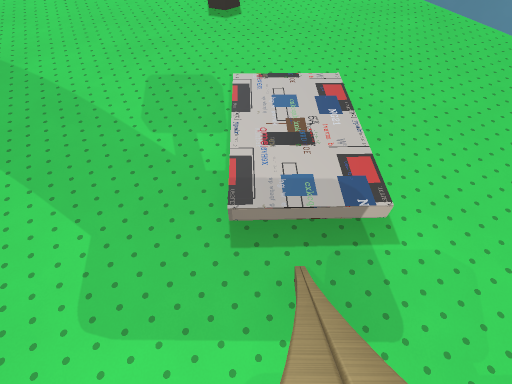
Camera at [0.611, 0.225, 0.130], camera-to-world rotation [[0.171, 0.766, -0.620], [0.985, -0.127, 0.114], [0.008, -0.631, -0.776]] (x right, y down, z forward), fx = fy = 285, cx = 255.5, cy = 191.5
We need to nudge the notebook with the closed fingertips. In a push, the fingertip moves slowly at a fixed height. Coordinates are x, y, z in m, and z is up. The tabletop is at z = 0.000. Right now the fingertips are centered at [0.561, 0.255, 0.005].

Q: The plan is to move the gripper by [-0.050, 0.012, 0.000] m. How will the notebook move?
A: It slides along with almost no turn.
